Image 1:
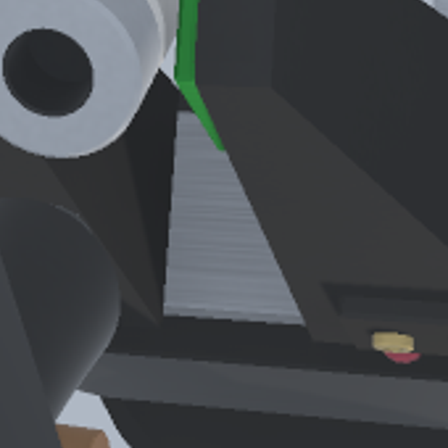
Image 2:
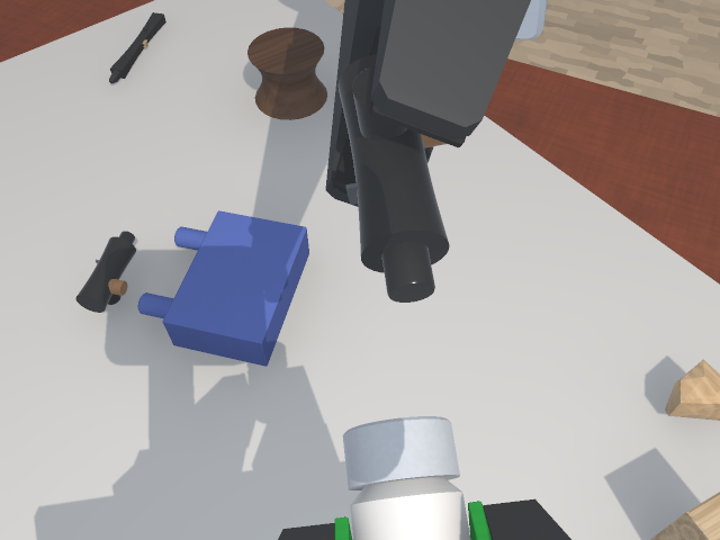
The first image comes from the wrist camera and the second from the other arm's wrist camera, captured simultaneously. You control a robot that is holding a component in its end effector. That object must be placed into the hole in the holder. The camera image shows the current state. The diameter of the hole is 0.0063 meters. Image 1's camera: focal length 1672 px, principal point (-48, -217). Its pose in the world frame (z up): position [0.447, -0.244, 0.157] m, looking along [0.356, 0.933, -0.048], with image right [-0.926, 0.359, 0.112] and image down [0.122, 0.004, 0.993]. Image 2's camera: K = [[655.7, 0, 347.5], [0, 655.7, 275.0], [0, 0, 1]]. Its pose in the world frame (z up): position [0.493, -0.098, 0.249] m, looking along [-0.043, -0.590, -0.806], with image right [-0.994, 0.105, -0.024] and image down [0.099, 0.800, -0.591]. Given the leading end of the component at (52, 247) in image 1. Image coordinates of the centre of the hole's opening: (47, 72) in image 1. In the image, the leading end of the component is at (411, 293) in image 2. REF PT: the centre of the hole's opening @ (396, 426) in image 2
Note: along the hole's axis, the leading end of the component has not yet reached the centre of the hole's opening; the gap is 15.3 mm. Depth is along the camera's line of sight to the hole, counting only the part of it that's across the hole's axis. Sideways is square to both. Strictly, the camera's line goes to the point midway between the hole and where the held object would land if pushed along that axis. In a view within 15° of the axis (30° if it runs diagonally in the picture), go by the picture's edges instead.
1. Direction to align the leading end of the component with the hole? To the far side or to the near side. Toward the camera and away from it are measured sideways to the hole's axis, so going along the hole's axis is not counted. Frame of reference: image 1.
near side

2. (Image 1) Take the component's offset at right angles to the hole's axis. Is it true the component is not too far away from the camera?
No

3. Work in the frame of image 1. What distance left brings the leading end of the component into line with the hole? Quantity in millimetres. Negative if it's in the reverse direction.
6.2

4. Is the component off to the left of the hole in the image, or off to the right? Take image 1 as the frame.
It's off to the right.

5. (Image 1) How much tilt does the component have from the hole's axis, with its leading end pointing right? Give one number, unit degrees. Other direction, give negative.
3

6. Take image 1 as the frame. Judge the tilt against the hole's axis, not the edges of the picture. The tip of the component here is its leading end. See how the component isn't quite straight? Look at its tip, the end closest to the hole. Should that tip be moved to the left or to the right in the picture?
Left

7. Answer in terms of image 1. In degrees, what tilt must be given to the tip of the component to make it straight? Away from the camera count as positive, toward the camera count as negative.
-3°
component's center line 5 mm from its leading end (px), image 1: (29, 283)
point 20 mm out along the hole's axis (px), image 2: (376, 277)
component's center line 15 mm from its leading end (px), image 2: (394, 192)
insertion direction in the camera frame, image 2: [0.11, 0.92, -0.38]
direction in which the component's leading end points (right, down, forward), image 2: [0.11, 0.89, -0.44]
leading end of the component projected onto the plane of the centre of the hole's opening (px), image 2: (430, 415)
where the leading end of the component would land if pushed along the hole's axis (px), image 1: (110, 141)

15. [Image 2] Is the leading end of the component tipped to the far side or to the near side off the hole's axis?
near side

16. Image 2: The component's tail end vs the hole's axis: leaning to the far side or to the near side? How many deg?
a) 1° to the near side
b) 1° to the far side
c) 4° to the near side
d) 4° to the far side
d
